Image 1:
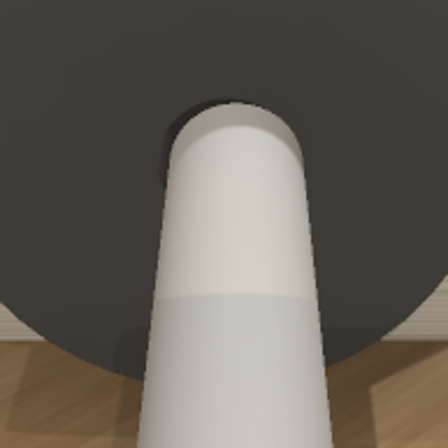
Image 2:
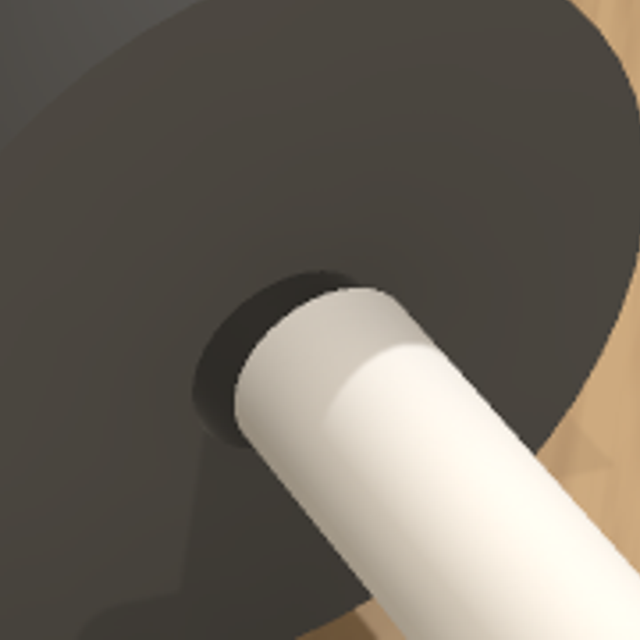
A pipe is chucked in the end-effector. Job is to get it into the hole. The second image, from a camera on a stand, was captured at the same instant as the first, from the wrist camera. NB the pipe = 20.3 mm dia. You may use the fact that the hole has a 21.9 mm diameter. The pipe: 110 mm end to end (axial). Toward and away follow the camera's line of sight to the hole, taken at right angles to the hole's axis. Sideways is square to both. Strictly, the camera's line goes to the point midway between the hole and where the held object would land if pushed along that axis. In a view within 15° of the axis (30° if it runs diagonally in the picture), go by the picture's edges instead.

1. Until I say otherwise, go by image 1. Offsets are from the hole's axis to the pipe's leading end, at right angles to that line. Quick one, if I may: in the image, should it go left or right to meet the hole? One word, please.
left
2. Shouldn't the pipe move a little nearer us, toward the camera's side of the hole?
No
